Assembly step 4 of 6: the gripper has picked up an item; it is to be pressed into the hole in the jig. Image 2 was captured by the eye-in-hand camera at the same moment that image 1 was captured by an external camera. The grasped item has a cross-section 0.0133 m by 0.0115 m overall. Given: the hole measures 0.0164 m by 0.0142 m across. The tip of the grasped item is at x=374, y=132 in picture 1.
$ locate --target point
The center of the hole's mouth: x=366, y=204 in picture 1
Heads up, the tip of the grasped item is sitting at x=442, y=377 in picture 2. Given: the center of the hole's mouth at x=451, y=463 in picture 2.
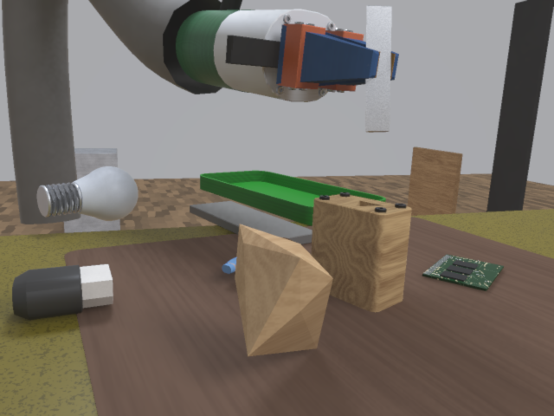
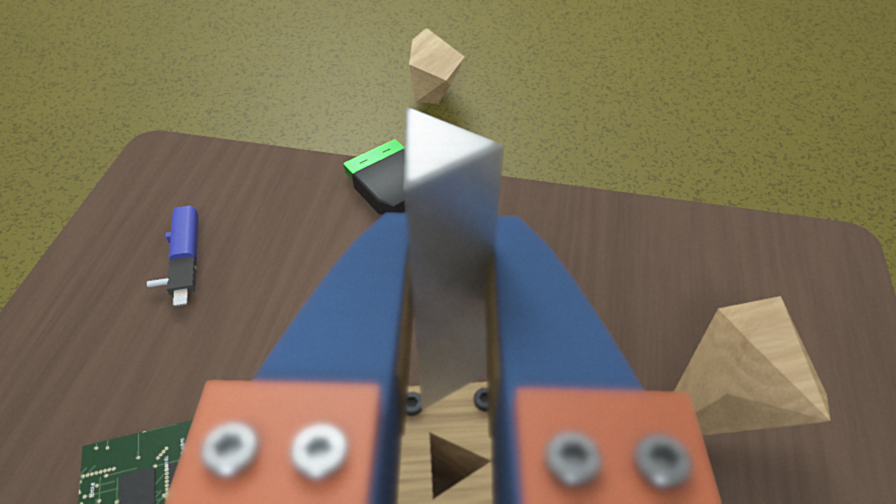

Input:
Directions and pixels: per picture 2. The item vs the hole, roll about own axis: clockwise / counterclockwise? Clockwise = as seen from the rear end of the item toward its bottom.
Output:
Clockwise

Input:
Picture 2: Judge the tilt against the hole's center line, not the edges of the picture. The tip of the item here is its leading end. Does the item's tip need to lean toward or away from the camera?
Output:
It needs to lean toward the camera.

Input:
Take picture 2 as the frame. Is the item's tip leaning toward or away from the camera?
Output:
It's leaning away from the camera.

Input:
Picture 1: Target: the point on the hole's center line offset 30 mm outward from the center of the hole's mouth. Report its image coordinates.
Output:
x=371, y=148

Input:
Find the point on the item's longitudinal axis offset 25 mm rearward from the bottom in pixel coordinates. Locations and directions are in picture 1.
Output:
x=375, y=83

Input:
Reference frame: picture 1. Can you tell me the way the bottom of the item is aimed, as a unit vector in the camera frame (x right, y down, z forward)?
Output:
[0.02, 0.99, 0.14]

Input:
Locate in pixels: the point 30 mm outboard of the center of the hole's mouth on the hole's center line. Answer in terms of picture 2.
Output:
x=451, y=400

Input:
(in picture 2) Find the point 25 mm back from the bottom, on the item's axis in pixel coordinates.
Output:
x=441, y=309

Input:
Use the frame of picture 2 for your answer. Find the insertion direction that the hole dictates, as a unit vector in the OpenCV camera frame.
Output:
[0.00, 0.65, 0.76]

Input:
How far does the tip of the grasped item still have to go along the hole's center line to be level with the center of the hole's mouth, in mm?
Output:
38.6 mm

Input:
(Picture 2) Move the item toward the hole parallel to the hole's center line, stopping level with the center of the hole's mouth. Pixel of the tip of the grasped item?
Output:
x=443, y=463

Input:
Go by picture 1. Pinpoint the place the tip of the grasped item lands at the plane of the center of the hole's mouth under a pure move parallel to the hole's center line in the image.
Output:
x=368, y=203
